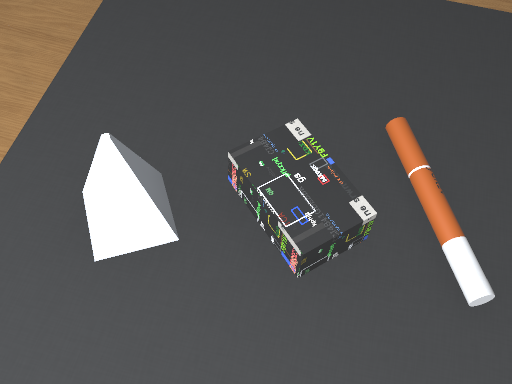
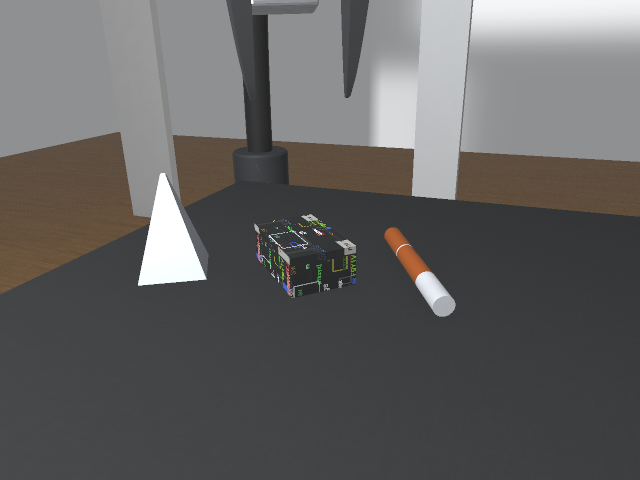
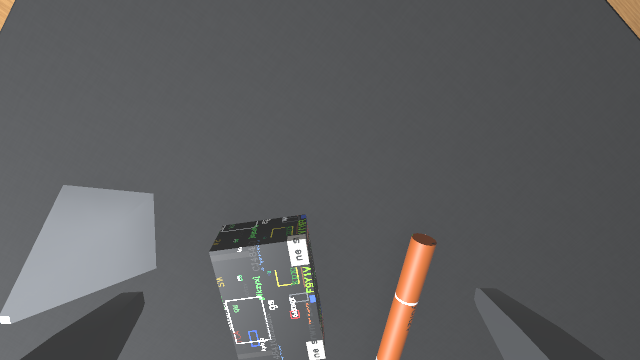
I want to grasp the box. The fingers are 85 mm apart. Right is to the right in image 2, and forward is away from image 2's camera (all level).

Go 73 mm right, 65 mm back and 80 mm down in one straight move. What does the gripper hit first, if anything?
Nothing
